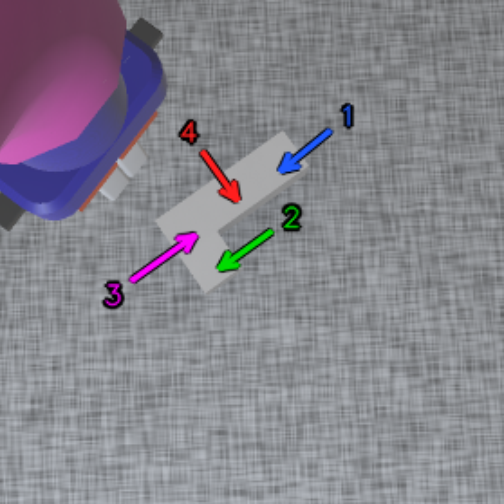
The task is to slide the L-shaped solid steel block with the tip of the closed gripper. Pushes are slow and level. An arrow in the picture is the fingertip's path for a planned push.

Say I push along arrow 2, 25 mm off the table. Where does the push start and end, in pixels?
From (270, 232) to (220, 267)

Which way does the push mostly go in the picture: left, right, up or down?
left

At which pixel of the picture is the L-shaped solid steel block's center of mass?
(228, 211)

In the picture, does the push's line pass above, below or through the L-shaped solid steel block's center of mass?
Below it

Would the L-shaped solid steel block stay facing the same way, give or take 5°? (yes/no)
no
